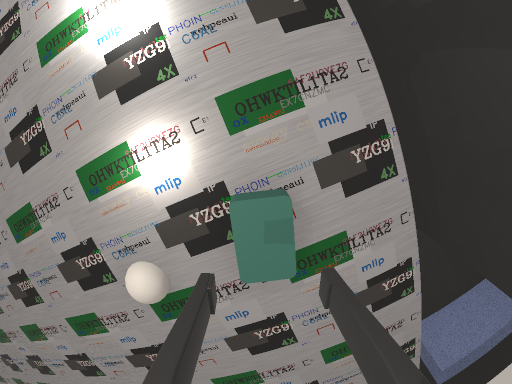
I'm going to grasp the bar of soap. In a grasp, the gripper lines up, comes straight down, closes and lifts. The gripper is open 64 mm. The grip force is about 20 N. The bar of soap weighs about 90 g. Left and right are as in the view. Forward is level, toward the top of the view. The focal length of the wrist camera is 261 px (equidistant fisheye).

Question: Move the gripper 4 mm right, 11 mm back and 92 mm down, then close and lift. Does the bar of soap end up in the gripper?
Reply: Yes
